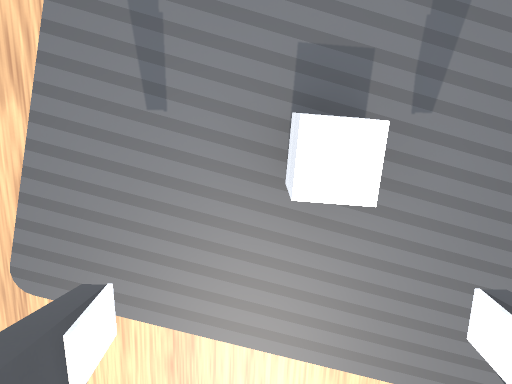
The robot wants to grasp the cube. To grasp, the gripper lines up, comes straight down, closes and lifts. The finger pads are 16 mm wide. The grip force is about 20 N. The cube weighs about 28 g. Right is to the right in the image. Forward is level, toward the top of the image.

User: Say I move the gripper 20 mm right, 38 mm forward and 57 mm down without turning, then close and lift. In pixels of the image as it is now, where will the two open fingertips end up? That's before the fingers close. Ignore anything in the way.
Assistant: (209, 150) and (453, 152)

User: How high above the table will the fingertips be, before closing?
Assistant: 13 mm

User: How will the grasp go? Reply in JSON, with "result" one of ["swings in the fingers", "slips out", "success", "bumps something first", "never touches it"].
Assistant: {"result": "success"}
